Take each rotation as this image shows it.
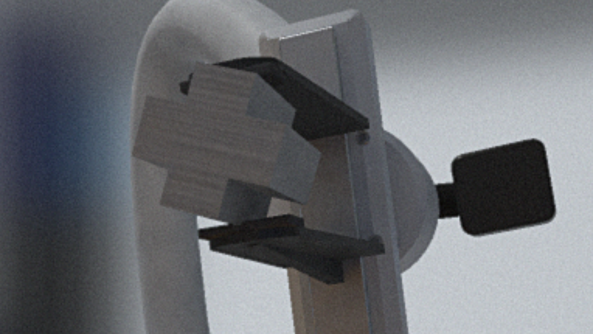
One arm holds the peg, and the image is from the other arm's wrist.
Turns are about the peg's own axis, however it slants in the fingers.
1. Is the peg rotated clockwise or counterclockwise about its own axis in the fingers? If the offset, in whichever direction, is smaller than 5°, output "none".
Clockwise
